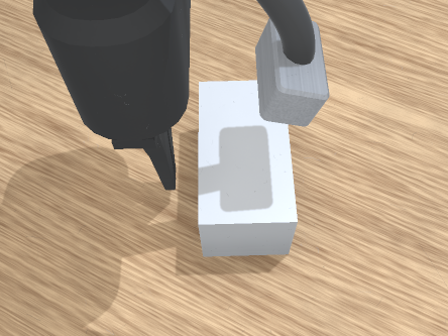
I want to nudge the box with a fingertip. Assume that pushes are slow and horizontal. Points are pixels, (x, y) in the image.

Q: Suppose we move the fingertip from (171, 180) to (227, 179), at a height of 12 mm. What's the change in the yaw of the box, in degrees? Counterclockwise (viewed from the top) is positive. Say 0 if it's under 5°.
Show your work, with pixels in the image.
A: In the image, it goes mostly right.
The center of mass is at (243, 167). Projected to the push's height, it's at (243, 177).
The push's line passes through the center of mass.
Pushing right, through the center of mass, slides it with almost no turn.
Answer: 0
